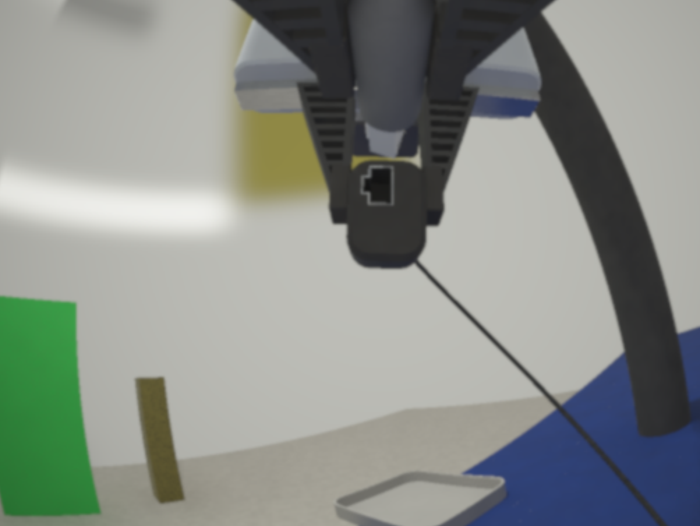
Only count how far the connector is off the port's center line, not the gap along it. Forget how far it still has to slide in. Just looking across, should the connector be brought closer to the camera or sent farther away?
closer
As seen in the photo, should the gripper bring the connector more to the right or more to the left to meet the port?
It should bring it more to the left.
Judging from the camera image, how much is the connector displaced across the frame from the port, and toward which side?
2 mm toward the right
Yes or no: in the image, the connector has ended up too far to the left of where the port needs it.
No
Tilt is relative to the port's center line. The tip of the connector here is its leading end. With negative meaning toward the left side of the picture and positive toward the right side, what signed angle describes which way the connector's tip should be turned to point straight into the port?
-2°
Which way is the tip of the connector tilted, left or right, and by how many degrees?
Right, 2 degrees
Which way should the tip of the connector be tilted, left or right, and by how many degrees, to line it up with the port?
Left, 2 degrees
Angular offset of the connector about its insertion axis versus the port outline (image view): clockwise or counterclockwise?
clockwise
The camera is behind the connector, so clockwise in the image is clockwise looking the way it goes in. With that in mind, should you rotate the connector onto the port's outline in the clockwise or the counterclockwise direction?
Rotate it in the counterclockwise direction.
